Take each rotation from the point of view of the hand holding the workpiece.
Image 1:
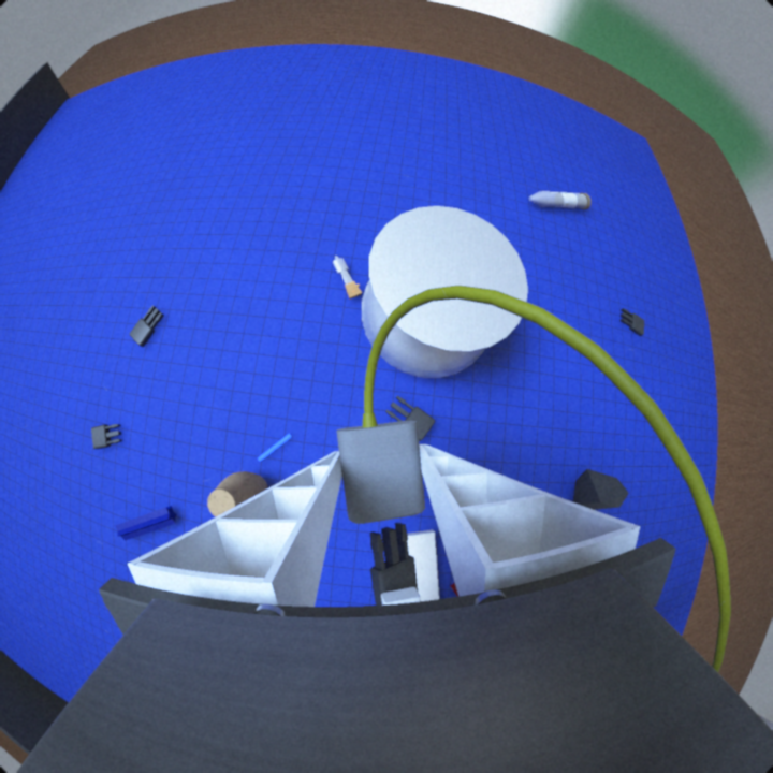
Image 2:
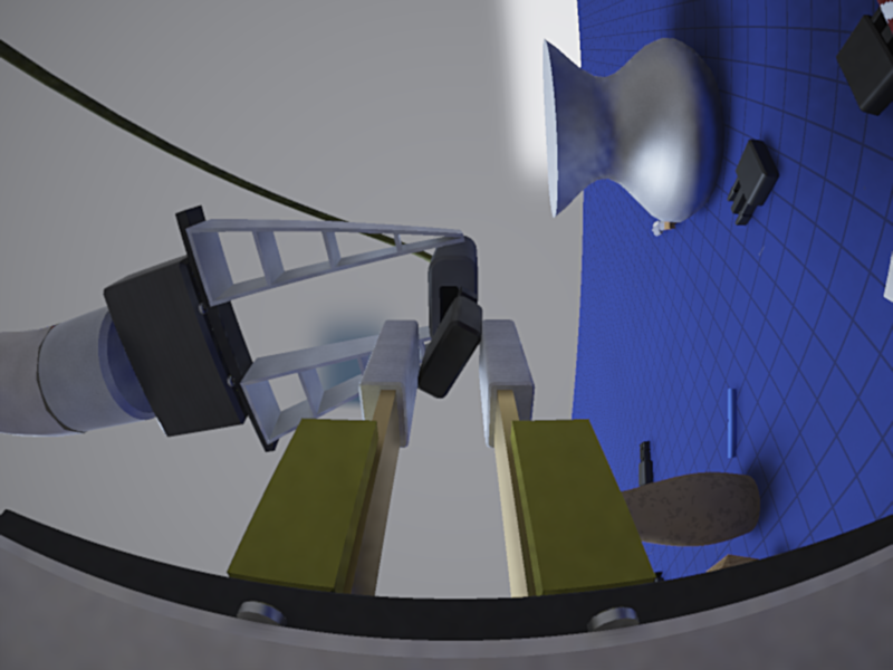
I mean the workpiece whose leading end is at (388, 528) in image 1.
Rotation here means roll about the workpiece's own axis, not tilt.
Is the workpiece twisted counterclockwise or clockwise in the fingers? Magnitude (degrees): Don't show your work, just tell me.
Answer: clockwise, 29°
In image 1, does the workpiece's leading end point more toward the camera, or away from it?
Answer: toward
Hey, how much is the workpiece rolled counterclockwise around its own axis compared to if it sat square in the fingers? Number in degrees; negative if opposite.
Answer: -29
